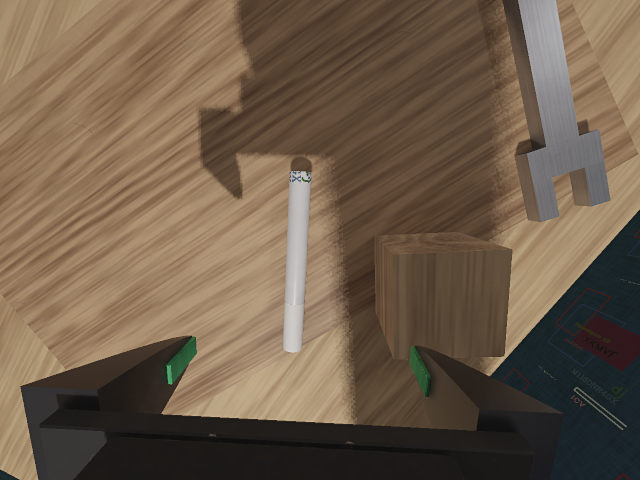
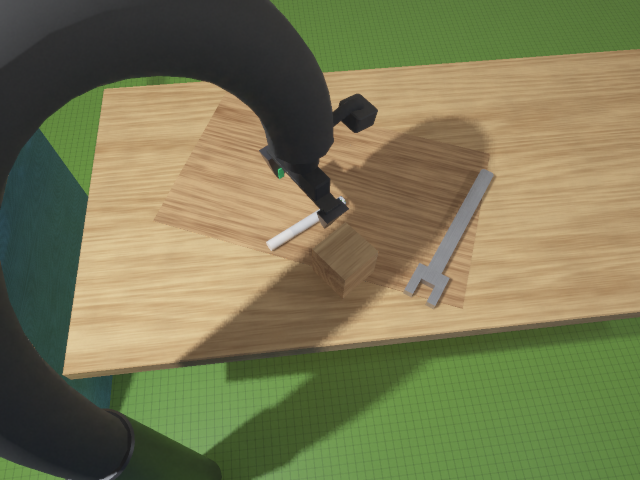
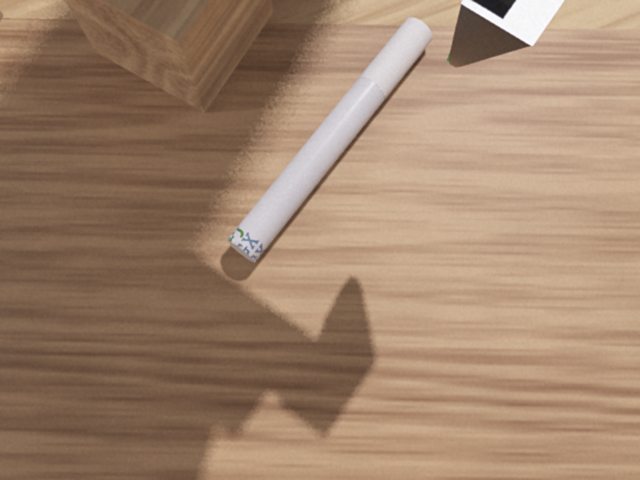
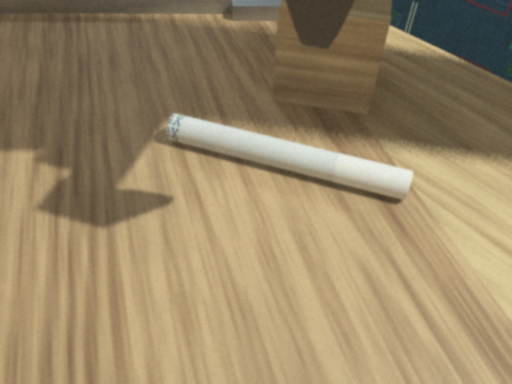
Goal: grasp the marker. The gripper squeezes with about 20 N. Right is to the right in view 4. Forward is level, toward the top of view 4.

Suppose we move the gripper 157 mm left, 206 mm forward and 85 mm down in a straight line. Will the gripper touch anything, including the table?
No.
